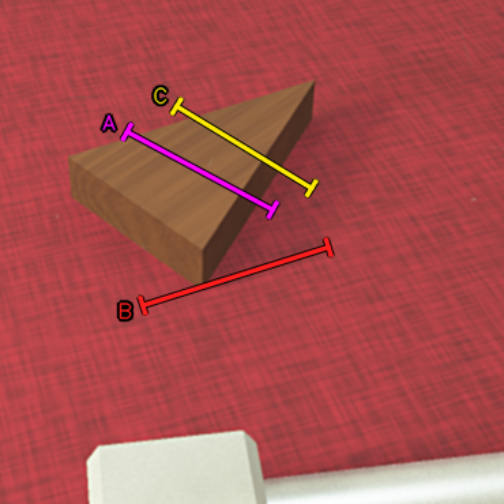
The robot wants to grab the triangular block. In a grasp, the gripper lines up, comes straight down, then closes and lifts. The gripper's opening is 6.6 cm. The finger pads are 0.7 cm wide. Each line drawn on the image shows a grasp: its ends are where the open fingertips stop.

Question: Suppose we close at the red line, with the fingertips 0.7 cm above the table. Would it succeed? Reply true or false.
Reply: false
